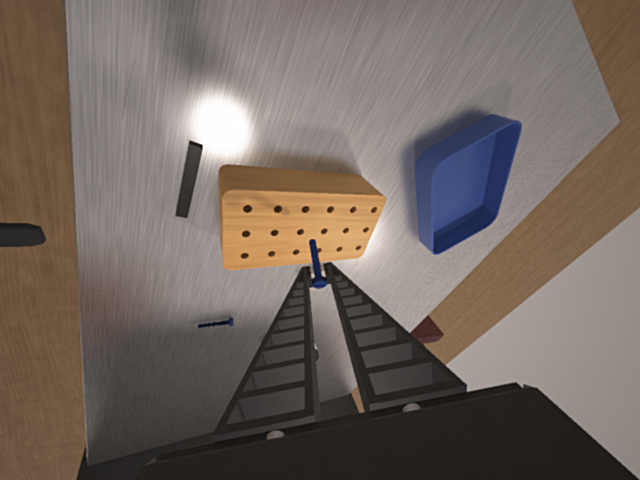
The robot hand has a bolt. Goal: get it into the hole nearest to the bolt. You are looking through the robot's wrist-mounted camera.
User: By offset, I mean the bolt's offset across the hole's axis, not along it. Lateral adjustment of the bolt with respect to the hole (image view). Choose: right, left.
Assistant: Left
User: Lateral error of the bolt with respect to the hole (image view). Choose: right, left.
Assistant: Right
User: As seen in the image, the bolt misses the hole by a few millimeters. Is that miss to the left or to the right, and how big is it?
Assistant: To the right, 5.3 mm
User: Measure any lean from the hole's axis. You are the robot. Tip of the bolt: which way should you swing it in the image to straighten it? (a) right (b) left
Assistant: b
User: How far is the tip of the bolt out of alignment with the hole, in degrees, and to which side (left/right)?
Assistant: 14 degrees, right
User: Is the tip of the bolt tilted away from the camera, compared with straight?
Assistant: No
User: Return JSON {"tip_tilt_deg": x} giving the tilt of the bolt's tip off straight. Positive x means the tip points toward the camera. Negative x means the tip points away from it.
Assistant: {"tip_tilt_deg": 6}
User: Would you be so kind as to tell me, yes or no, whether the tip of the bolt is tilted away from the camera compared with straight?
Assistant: No
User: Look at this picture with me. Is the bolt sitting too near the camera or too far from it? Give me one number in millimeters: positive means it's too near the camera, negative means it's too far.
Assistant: +2.0 mm
